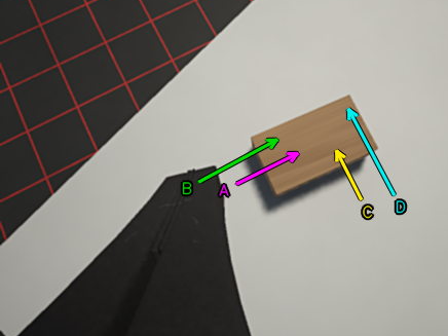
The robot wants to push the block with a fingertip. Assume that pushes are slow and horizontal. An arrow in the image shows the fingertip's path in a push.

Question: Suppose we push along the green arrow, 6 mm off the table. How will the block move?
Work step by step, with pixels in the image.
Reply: The push goes from (199, 181) to (276, 140).
In the image, it goes mostly right.
The center of mass is at (311, 147).
The push's line passes above the center of mass.
Pushing right, above the center of mass, turns it clockwise.
Answer: It slides, and turns clockwise by about 10° (seen from above).
